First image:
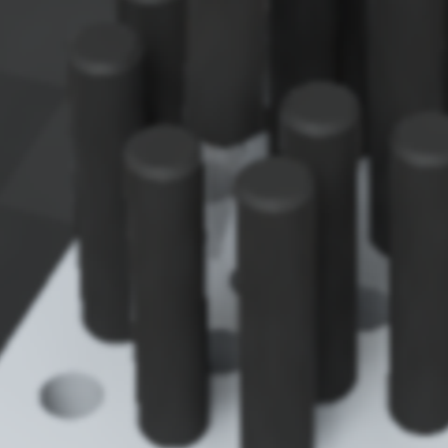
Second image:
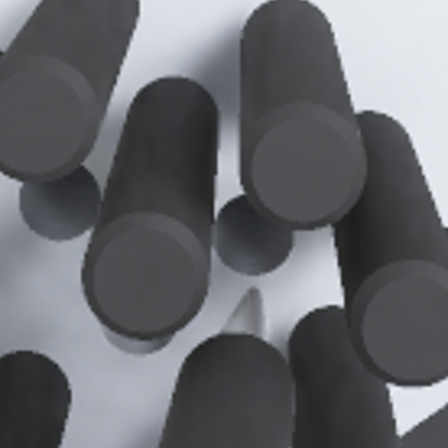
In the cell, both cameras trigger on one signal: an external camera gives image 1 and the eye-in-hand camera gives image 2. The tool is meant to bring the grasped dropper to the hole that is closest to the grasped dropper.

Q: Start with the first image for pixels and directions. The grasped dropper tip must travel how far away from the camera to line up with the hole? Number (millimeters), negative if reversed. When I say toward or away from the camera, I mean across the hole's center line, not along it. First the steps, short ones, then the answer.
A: The first image: tip at [215, 255], hole at [218, 352]
The second image: tip at [253, 295], hole at [253, 234]
Let g be the gap along the axis, d the offset away from the first image's camera, and s the offset to the right in the first image
s ≈ -0.1 mm
In the first image it looks 12.6 mm out along the axis: 0.7 g + 0.71 d = 12.6
In the second image it looks 0.0 mm across the axis (right is positive): -0.52 d - 0.86 s = 0.0
Solving: g = 17.8 mm, d = 0.2 mm
Answer: -0.2

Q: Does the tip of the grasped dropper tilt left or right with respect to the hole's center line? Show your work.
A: Tip at [215, 255]
30 mm back along its center line: [224, 78]
If it were straight, that would be at [210, 84]
The difference has a component of 13.8 px right
At about 7.98 px/mm, that's 13.8 / 7.98 = 1.7 mm
Its rear end leans asin(1.7 / 30) = 3° that way, so its tip points left
Answer: Left

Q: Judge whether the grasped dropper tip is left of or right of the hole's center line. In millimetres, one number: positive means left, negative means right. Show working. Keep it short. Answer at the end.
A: Tip at [215, 255], hole at [218, 352]
Gap along the axis ≈ 17.7 mm
Pushed straight in, it lands at [217, 350]
Its miss has a component of 0.8 px left
Scale that way ≈ 7.54 px/mm
Offset = 0.8 / 7.54 = 0.1 mm
Answer: 0.1

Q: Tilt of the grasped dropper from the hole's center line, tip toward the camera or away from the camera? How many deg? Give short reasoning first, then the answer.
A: Tip at [215, 255]
30 mm back along its center line: [224, 78]
If it were straight, that would be at [210, 84]
The difference has a component of 5.6 px away from the camera
At about 5.35 px/mm, that's 5.6 / 5.35 = 1.0 mm
Its rear end leans asin(1.0 / 30) = 2° that way, so its tip points toward the camera
Answer: 2 deg toward

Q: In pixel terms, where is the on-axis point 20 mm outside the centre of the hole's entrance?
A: [215, 244]

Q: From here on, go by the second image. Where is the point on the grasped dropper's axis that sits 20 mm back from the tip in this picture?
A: [238, 378]

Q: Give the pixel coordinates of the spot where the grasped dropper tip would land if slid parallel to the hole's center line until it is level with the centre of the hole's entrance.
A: [253, 236]
